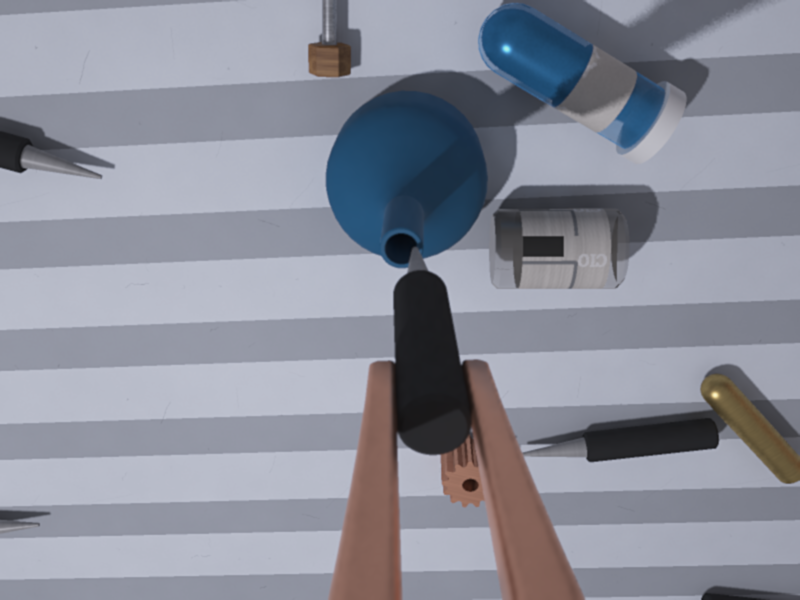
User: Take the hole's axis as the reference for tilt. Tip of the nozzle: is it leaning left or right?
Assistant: Left.
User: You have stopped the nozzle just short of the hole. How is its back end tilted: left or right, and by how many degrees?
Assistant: Right, 3°
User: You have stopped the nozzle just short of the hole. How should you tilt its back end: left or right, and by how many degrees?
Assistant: Left, 3°
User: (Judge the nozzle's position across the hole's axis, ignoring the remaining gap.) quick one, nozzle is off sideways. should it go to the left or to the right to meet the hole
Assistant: to the left
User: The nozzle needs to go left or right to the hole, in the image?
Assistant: Left
